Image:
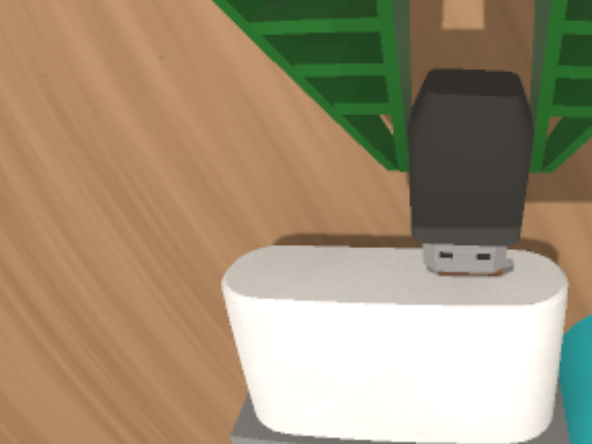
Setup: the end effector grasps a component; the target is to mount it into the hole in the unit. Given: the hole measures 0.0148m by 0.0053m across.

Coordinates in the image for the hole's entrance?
(470, 267)
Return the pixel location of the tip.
(464, 263)
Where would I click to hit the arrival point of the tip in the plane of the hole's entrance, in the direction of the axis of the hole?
(464, 275)
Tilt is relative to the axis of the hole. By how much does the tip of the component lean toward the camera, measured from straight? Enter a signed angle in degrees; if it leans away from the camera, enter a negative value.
-16°
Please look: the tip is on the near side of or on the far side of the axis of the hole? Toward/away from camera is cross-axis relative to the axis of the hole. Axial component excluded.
Near side
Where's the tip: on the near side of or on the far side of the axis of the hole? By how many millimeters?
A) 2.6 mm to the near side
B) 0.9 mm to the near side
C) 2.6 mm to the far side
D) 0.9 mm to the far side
A
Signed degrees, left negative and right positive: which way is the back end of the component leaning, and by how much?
+2°
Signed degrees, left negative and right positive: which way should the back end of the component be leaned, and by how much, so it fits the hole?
-2°
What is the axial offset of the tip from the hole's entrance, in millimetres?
2.4 mm
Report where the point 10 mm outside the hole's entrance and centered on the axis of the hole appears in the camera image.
(470, 217)
